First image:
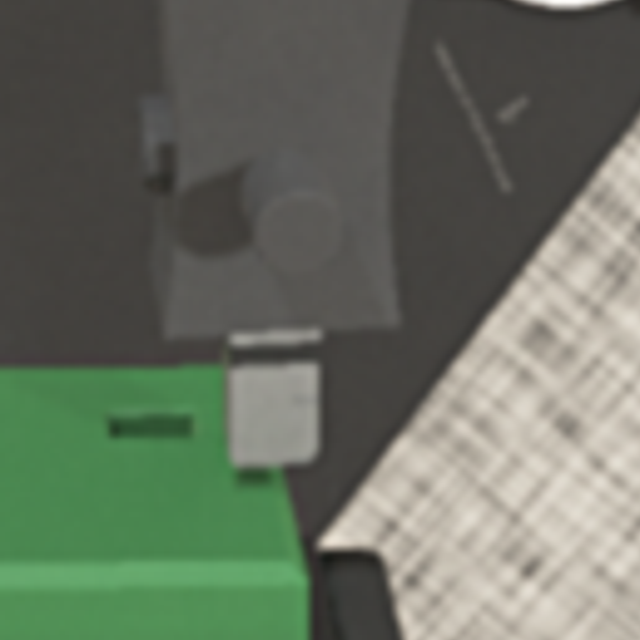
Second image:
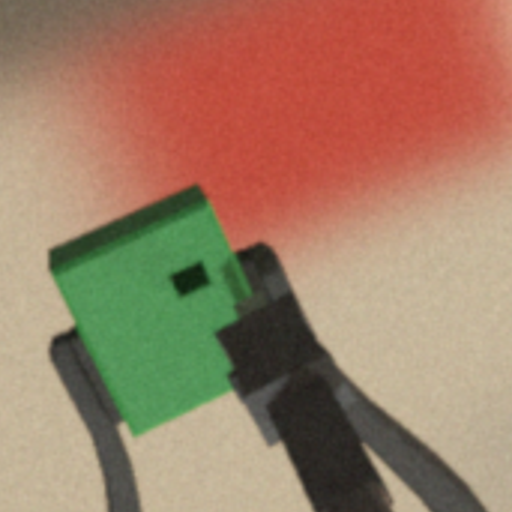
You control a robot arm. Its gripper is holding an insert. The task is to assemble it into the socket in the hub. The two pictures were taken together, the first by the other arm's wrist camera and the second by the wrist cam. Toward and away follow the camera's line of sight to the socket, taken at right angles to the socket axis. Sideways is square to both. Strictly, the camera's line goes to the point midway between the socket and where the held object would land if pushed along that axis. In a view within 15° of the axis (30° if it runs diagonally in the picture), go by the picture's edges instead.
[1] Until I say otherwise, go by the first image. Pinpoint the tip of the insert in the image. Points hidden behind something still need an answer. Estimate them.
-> (268, 450)
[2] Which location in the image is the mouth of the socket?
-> (152, 423)
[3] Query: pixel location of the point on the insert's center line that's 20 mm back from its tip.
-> (273, 165)
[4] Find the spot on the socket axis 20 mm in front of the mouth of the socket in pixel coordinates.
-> (152, 134)
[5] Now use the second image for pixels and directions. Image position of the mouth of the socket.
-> (190, 279)
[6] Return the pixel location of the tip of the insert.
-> (250, 305)
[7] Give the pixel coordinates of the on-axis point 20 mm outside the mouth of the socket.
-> (205, 312)
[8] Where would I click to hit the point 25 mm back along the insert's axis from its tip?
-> (285, 373)
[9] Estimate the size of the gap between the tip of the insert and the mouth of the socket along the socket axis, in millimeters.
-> 1.4
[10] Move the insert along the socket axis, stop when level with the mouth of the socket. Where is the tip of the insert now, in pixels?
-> (249, 302)
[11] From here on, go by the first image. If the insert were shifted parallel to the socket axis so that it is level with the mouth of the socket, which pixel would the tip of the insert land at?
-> (268, 471)
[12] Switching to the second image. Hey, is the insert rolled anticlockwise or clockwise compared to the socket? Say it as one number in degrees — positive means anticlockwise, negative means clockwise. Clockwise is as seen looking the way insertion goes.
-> 3.3
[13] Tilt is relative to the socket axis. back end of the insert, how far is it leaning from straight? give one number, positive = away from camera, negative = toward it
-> +9.1°
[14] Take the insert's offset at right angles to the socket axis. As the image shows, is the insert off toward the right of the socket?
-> Yes
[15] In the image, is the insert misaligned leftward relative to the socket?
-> No
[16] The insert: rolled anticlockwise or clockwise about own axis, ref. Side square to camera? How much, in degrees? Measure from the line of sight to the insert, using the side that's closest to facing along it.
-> 0.8° anticlockwise
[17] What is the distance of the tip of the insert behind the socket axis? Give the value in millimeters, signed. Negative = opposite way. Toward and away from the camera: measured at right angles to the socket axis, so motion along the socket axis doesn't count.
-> 8.1
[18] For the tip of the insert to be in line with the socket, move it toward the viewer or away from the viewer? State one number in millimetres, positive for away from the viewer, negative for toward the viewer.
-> -8.1
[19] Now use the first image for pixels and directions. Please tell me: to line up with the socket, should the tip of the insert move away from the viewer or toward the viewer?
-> away
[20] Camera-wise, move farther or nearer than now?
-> Farther
